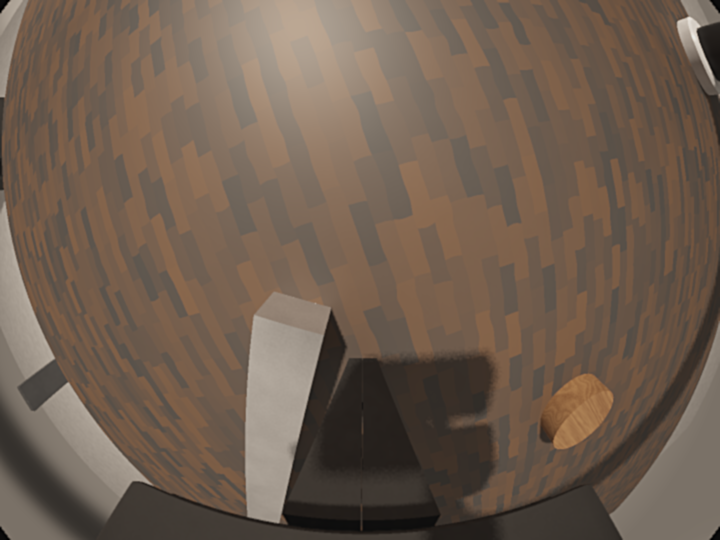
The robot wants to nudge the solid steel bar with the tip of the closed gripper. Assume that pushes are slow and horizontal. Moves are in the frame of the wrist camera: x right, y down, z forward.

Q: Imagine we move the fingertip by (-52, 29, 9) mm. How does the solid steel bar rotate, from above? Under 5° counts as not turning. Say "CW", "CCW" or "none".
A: CCW

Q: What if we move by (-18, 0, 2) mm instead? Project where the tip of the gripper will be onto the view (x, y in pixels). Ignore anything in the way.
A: (326, 368)

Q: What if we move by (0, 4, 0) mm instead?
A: (362, 376)
